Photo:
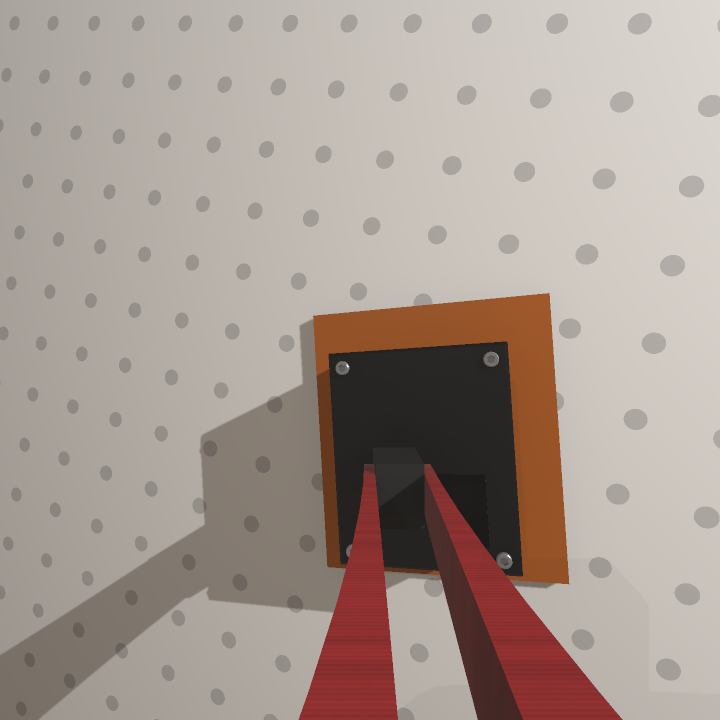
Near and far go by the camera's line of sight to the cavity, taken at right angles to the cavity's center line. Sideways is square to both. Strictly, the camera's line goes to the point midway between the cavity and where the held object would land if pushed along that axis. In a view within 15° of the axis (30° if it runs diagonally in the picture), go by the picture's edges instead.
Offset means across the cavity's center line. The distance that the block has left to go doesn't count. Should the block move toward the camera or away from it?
away

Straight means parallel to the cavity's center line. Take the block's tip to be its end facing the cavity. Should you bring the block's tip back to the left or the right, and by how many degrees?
The right, 14.8°

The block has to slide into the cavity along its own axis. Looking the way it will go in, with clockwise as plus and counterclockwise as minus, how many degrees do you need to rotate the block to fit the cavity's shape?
-3.7°

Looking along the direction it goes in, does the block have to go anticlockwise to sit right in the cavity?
Yes

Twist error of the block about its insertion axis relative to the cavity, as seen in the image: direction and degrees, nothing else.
clockwise 3.7°

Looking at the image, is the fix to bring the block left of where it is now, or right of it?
The fix is to bring it right.

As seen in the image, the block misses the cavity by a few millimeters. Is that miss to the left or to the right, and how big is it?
To the left, 23.3 mm

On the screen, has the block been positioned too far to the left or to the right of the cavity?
It has been positioned too far to the left.
